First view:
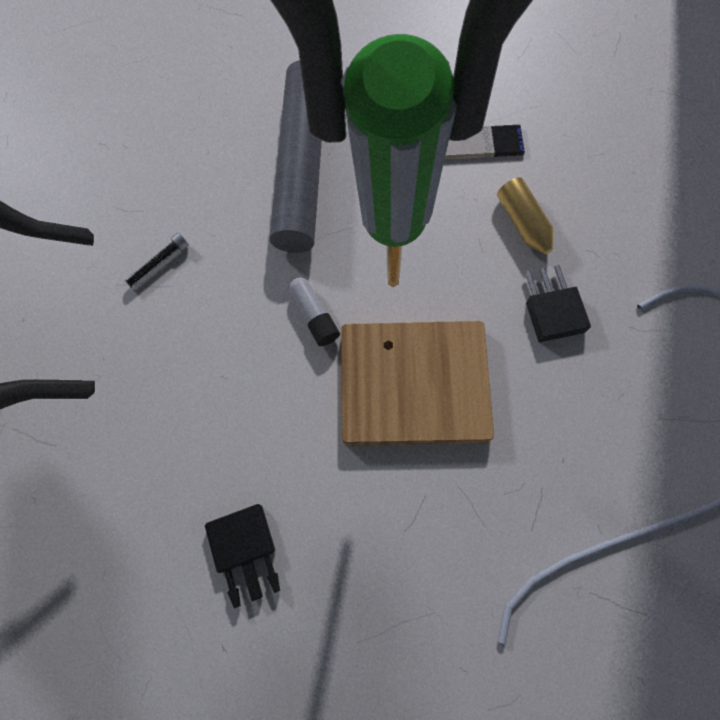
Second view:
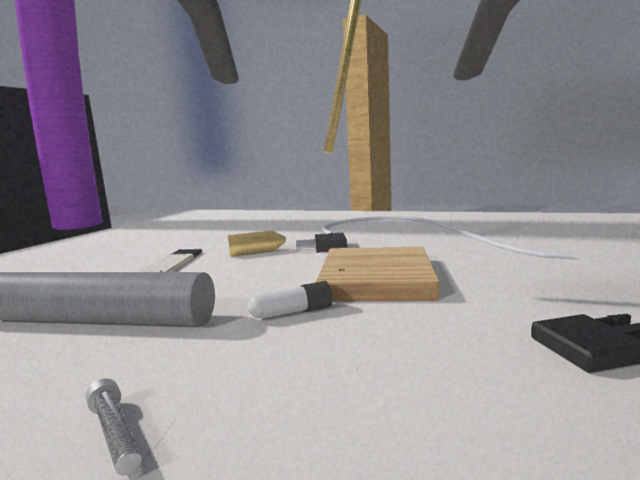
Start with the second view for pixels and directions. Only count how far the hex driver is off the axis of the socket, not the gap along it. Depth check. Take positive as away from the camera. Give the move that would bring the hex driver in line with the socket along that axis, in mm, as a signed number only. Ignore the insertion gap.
-1

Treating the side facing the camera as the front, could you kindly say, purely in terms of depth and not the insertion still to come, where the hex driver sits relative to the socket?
Behind it

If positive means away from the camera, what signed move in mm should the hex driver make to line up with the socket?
-1 mm

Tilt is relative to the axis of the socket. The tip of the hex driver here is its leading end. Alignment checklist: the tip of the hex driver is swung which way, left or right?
left

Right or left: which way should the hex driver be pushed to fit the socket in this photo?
It should be pushed to the right.

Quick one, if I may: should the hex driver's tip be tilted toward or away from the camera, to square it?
Toward

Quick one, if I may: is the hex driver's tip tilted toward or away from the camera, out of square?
Away
